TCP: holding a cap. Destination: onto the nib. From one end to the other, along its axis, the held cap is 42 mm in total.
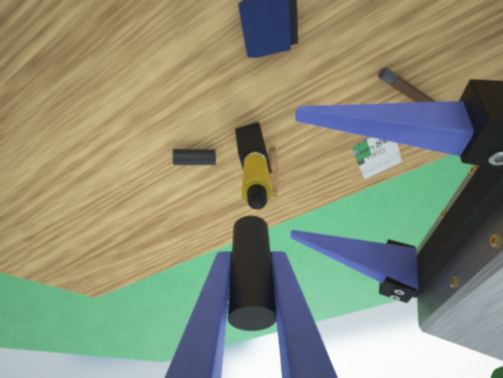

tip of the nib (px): (257, 206)
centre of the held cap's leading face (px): (250, 228)
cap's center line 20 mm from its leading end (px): (251, 263)
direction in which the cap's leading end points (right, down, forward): [-0.02, -0.59, 0.81]
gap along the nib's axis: 25.7 mm
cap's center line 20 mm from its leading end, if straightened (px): (250, 254)
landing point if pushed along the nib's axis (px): (250, 204)
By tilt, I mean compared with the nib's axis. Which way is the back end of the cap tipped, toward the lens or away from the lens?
Away from the lens
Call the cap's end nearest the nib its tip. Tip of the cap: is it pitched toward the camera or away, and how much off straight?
Toward, 13.7°
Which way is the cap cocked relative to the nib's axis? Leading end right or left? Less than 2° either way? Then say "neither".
neither
